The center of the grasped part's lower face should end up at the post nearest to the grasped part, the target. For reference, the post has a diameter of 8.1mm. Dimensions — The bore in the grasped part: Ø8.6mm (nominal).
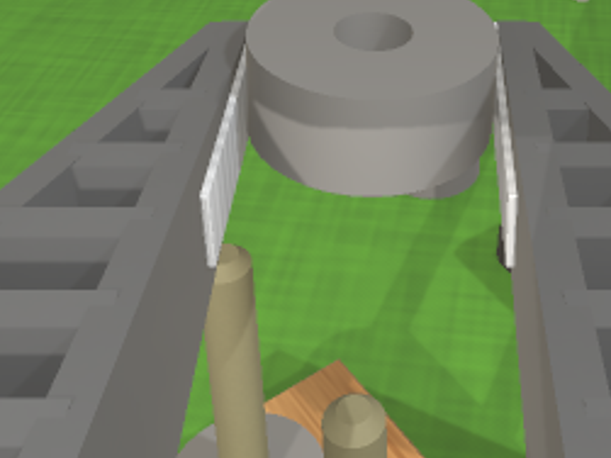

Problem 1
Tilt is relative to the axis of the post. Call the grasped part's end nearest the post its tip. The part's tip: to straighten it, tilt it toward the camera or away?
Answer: Away, by 2°.
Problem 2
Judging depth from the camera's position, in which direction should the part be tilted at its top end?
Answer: Toward the camera's position
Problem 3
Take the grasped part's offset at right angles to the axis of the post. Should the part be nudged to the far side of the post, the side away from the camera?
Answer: No
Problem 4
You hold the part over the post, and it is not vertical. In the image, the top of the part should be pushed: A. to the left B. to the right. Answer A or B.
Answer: A
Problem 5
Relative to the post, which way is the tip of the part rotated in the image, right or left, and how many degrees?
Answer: Left, 3 degrees
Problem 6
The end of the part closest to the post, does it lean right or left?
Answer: It leans left.
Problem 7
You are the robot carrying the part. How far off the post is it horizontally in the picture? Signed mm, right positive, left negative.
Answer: +3.1 mm
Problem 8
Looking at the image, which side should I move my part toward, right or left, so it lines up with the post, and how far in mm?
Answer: Left, 3.1 mm
